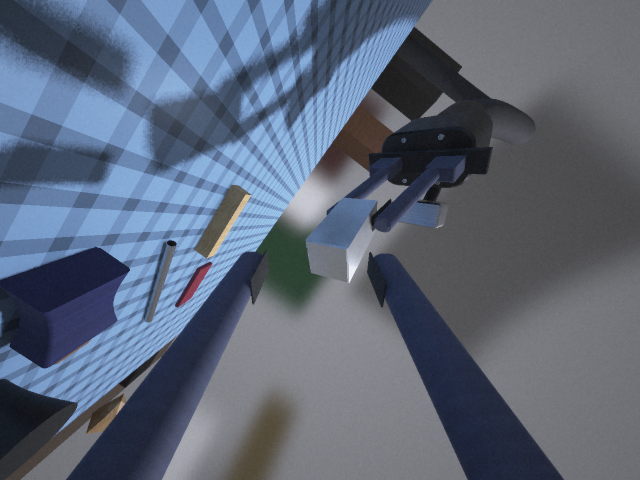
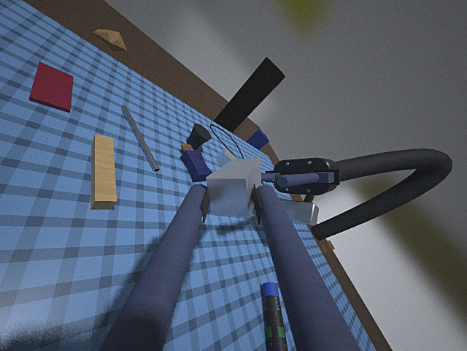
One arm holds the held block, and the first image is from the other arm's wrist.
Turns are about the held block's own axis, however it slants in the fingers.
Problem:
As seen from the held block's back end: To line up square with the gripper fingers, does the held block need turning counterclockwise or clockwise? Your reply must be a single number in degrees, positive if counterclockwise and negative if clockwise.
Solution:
-6
